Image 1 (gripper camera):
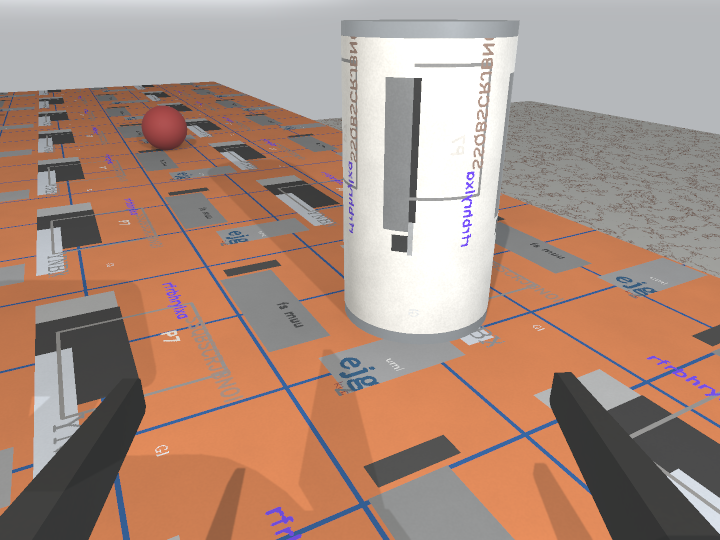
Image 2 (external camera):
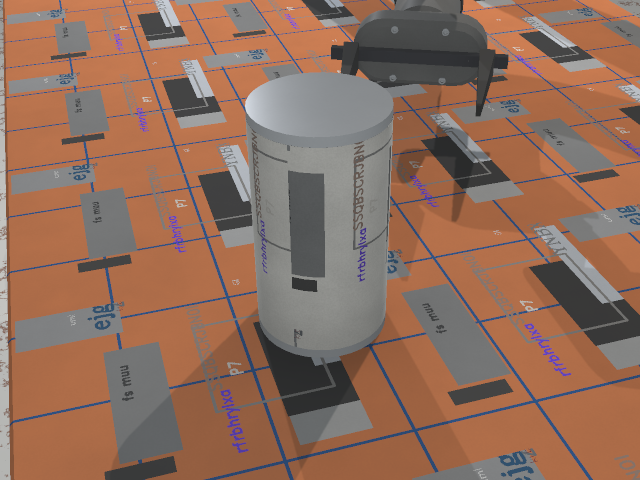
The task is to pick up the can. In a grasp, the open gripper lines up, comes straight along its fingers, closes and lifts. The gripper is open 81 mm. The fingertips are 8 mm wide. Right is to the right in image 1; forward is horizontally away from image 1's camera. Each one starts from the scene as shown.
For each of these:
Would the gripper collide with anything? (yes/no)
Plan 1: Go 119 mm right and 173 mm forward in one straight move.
yes
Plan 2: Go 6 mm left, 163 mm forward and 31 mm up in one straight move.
yes
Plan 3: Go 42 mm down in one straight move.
yes
